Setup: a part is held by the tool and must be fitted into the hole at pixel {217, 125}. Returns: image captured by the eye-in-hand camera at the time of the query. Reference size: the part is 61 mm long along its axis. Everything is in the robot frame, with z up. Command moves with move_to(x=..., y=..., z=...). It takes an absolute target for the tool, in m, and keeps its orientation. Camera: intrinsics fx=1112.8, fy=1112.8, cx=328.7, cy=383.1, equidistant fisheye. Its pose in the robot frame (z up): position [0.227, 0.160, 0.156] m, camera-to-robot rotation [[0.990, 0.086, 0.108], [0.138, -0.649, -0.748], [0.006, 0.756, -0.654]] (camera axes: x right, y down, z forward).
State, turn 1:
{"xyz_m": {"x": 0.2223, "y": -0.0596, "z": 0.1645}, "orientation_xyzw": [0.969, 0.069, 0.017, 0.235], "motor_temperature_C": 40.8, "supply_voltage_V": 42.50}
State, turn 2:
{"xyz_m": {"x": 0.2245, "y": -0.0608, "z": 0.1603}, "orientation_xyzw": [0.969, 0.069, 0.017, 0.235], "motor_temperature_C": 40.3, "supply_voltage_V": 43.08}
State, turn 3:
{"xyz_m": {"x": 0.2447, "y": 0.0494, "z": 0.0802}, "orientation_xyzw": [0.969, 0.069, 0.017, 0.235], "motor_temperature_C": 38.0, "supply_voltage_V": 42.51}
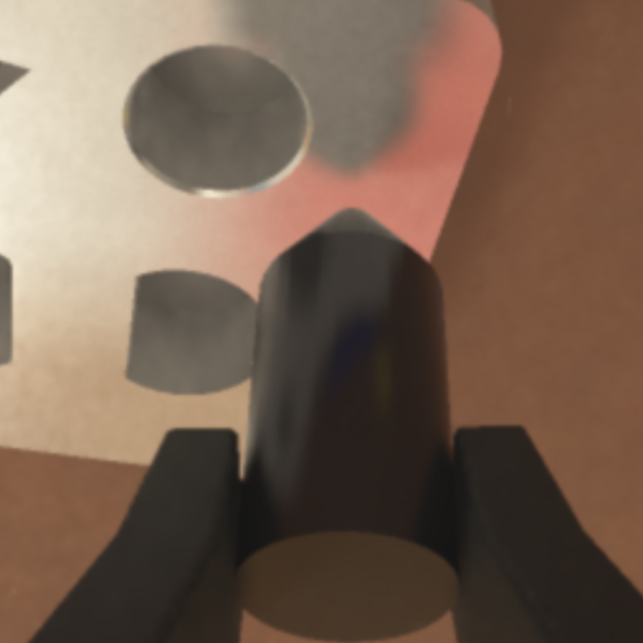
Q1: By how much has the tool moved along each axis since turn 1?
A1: {"x": 0.0224, "y": 0.1090, "z": -0.0843}

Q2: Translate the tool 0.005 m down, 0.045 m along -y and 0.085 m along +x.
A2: move_to(x=0.3297, y=0.0044, z=0.0752)

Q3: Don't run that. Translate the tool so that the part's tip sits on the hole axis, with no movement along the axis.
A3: move_to(x=0.2237, y=0.0593, z=0.0802)
